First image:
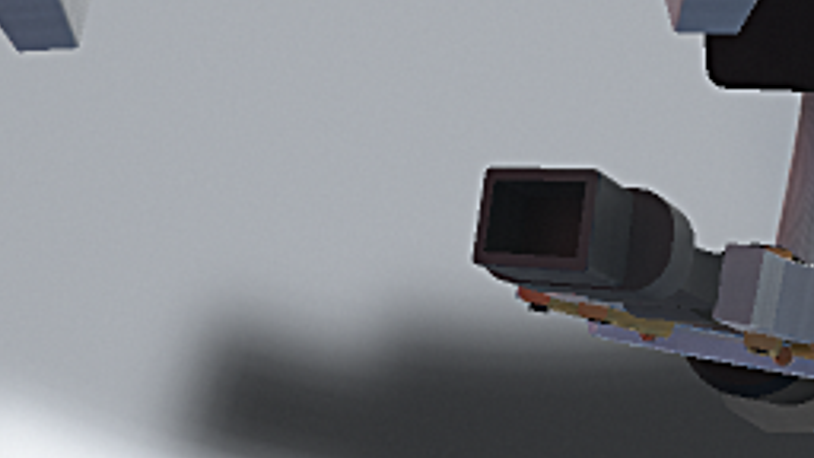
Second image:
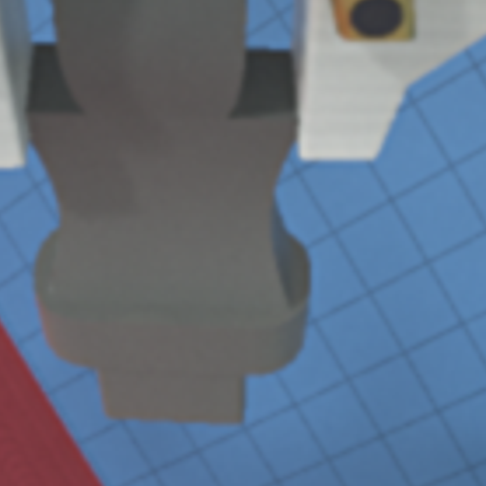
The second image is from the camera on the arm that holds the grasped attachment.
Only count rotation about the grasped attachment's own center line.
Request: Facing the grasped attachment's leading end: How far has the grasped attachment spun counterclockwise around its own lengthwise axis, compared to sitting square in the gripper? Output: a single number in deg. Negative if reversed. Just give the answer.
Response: 5
